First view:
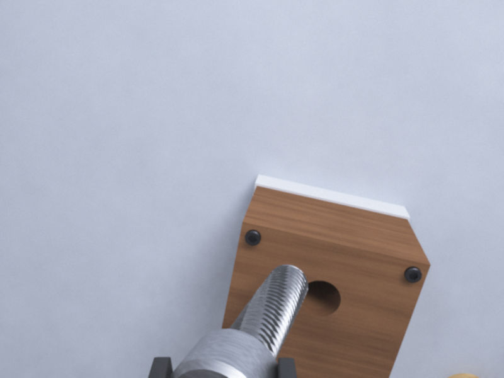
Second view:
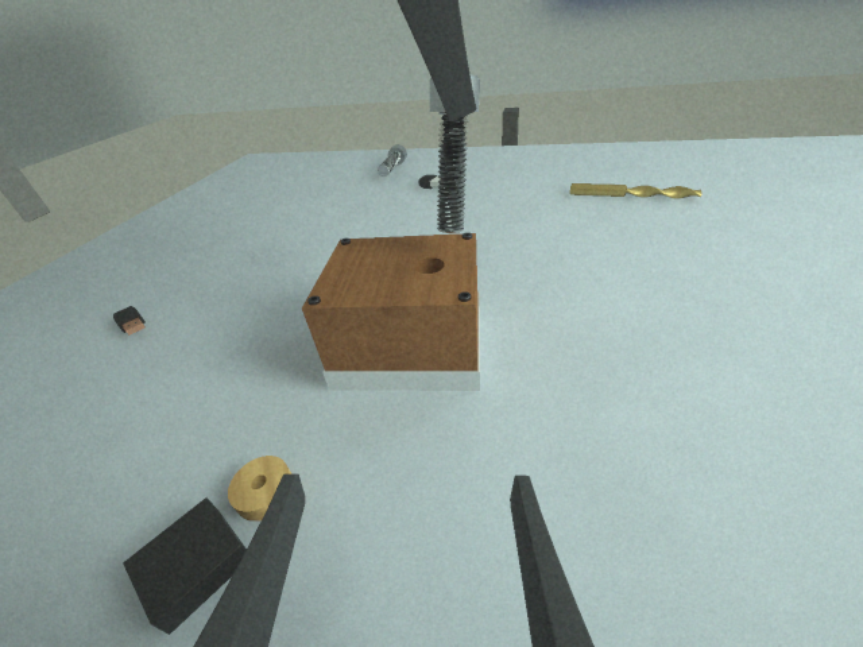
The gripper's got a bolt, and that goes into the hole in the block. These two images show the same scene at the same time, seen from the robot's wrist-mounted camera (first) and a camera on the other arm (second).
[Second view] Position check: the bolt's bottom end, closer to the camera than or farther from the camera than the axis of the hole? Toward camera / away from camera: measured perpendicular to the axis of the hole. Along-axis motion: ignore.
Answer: Farther

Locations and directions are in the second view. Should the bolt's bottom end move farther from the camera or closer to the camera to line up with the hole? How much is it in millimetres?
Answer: Closer, 13.6 mm

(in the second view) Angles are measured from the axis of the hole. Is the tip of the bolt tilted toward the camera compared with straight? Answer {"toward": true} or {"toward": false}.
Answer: {"toward": true}

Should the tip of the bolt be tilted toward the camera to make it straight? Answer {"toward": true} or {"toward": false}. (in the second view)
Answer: {"toward": false}

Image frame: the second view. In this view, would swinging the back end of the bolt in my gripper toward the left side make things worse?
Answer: No
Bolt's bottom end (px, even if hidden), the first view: x=288, y=283
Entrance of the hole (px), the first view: x=319, y=298
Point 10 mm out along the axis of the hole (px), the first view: x=319, y=312
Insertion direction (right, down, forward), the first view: [0.13, -0.32, 0.94]
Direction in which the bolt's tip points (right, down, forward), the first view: [0.31, -0.19, 0.93]
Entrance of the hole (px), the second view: x=429, y=265
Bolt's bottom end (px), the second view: x=450, y=229
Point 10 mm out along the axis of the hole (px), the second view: x=427, y=250
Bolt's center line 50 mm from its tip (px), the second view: x=453, y=133
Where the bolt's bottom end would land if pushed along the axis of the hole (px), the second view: x=451, y=251
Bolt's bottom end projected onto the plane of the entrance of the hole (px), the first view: x=290, y=265

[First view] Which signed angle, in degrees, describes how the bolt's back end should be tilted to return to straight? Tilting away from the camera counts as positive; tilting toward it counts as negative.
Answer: +7°

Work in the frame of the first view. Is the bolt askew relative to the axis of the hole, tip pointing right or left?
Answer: Right

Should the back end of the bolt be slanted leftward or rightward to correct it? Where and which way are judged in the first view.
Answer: It should be slanted rightward.

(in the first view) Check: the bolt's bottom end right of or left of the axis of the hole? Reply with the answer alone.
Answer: Left

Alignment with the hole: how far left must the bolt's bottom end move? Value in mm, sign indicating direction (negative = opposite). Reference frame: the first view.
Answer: -12.6
